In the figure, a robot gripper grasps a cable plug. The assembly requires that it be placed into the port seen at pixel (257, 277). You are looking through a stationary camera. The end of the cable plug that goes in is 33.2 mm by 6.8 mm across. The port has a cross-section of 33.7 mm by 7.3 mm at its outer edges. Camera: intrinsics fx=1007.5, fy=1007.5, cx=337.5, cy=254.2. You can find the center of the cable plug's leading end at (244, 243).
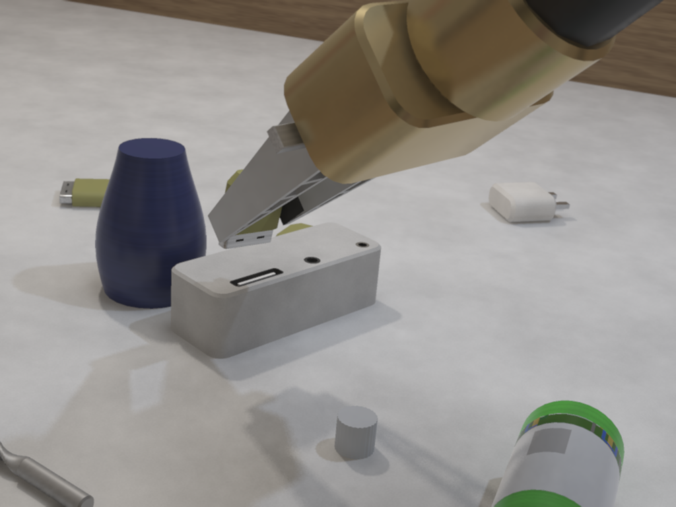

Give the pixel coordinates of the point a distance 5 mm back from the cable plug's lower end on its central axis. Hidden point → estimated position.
(246, 234)

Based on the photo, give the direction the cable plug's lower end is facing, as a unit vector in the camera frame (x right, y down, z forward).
[-0.22, 0.90, 0.39]

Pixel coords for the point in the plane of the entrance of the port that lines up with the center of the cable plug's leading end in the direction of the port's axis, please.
(242, 293)

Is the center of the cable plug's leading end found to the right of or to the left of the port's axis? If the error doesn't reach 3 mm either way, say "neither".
left

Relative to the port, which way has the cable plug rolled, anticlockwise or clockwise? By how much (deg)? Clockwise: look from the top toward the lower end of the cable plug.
0.0°

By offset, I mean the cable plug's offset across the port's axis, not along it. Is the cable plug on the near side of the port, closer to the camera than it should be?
Yes

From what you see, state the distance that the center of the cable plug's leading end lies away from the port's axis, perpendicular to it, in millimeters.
23.3
